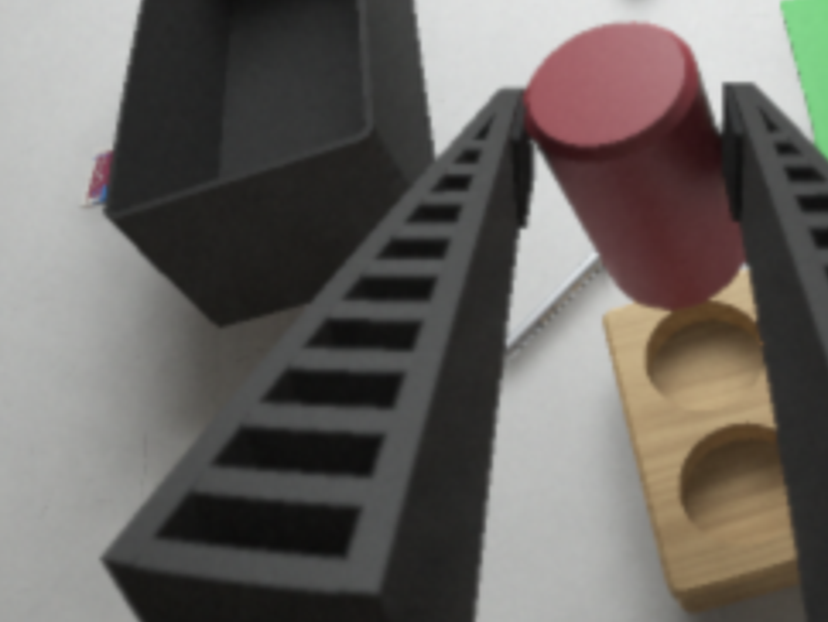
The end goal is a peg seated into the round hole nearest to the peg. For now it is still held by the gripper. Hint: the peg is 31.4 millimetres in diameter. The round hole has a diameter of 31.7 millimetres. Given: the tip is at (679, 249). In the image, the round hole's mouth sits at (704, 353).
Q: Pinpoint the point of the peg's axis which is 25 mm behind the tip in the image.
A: (650, 184)
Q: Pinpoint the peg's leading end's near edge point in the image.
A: (692, 303)
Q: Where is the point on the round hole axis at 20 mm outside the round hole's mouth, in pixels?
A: (696, 319)
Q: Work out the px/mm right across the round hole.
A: 3.9
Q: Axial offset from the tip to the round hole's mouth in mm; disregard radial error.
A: 51 mm
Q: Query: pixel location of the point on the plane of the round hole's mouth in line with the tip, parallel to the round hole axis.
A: (704, 349)
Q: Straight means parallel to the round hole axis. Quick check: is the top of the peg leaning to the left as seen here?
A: Yes.
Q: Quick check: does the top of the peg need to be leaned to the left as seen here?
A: No.
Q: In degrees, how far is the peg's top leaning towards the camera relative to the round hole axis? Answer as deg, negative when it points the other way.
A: -1.2
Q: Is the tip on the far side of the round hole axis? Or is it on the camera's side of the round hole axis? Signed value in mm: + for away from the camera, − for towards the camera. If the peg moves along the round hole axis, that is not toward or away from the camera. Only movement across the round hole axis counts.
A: 1
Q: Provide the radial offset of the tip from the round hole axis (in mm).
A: 1
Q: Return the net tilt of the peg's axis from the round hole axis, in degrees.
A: 5.3
